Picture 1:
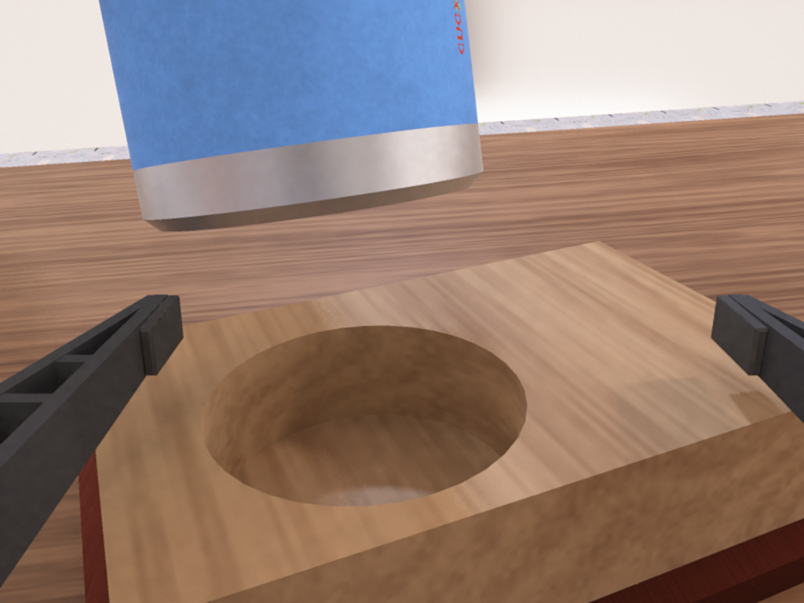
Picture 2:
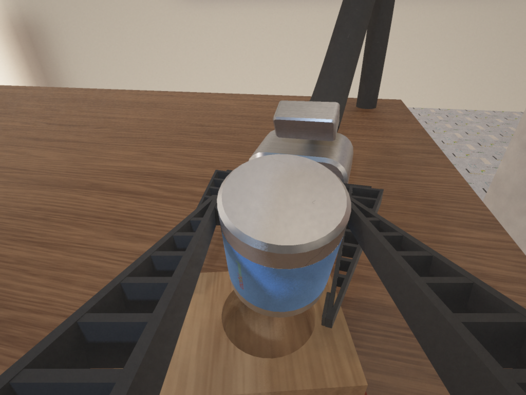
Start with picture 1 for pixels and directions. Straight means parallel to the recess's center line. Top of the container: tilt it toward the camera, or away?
Toward

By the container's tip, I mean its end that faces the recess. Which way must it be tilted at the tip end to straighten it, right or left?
left

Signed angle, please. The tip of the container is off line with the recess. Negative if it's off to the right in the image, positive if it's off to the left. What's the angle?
-4°

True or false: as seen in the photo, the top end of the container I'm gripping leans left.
True

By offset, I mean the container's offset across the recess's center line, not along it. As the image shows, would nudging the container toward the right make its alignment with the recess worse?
No

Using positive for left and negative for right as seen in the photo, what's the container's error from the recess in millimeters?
+5.2 mm
